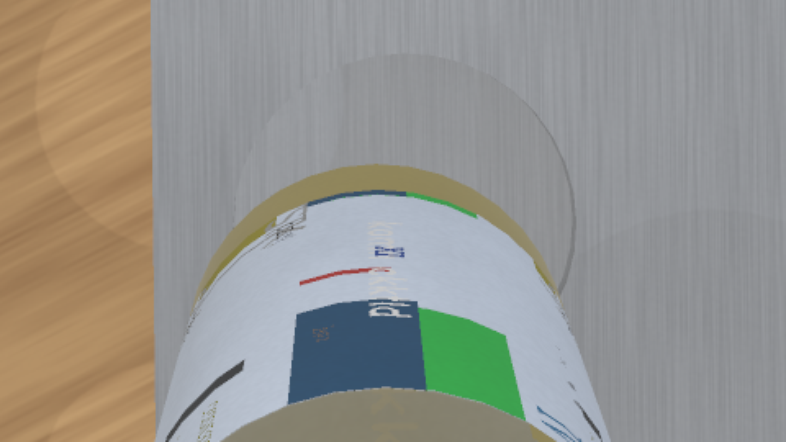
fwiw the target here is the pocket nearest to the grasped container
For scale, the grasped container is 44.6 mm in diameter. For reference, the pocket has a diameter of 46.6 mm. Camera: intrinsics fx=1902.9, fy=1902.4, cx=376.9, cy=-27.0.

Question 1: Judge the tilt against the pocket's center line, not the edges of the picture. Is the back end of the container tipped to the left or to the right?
left
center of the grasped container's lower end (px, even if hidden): (377, 343)
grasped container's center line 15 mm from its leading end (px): (378, 388)
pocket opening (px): (405, 225)
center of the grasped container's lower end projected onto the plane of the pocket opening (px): (365, 297)
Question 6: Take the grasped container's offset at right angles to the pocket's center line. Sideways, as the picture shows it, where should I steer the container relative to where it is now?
Further right
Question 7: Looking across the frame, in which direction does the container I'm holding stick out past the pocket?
To the left.
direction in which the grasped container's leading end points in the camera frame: [-0.01, -0.14, 0.99]
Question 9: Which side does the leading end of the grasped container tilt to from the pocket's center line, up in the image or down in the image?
up
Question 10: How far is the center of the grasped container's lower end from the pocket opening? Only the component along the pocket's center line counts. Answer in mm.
Hard to tell from nearly end-on: roughly 24 to 51 mm. A side view would help.
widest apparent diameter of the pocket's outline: 344 px
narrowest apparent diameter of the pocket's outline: 339 px
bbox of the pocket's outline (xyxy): [234, 54, 574, 395]
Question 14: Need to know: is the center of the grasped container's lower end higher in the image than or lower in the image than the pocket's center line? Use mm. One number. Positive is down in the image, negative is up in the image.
9.7
